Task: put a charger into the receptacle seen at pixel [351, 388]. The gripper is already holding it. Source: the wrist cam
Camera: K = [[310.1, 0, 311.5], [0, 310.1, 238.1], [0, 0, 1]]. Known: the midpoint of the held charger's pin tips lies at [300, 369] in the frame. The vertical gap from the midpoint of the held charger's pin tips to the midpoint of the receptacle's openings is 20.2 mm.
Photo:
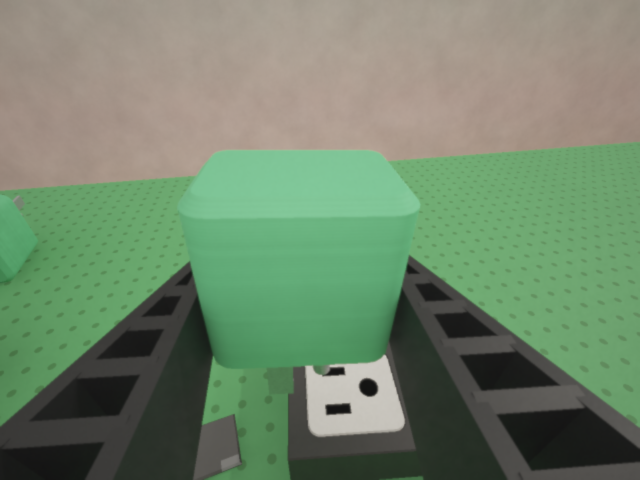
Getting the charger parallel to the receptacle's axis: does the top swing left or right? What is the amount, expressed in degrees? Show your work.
Tip at [300, 369]
50 mm back along its center line: [299, 211]
If it were straight, that would be at [292, 218]
The difference has a component of 6.2 px right
At about 5.24 px/mm, that's 6.2 / 5.24 = 1.2 mm
Its top leans asin(1.2 / 50) = 1° that way, so its tip points left
Answer: Left, 1°

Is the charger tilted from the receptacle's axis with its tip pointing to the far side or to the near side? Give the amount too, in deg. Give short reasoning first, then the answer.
If it were straight, the charger would be seen about 31° from end-on
It's seen about 34° from end-on
Its top leans 34 - 31 = 3° to the far side, so its tip points to the near side
Answer: Near side, 3°

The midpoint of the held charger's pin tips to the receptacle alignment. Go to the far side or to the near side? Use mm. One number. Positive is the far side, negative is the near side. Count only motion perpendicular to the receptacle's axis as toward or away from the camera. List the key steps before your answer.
Tip at [300, 369], receptacle at [351, 388]
Gap along the axis ≈ 20.2 mm
Pushed straight in, it lands at [302, 405]
Its miss has a component of 20.4 px to the near side
Scale that way ≈ 3.06 px/mm
Offset = 20.4 / 3.06 = 6.7 mm
Answer: 6.7
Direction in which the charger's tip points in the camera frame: [-0.02, 0.84, 0.54]
